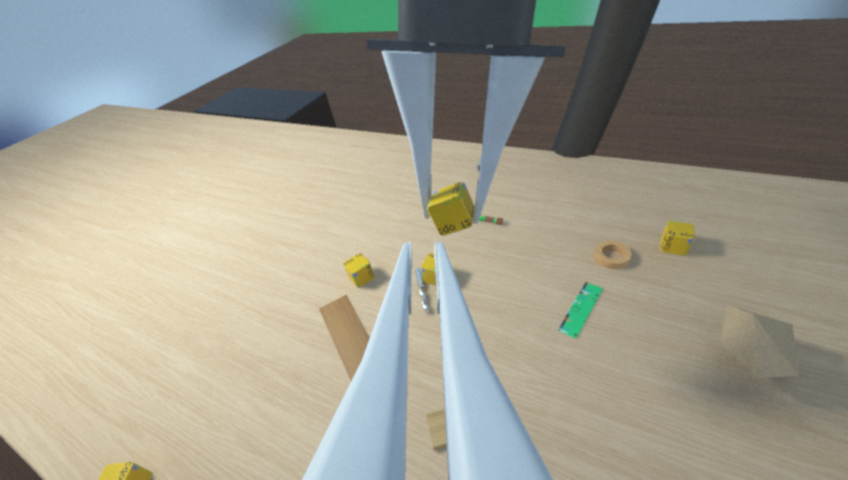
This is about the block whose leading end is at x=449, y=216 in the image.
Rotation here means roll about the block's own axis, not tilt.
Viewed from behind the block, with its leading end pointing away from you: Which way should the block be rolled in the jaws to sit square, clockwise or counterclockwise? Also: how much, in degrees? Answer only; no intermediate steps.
27° counterclockwise
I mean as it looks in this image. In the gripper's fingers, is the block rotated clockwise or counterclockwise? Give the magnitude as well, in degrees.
27° counterclockwise
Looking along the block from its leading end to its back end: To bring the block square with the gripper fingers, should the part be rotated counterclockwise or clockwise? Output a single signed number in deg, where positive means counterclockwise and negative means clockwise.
-27
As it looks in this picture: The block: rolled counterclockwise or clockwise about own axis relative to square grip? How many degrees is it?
27° counterclockwise
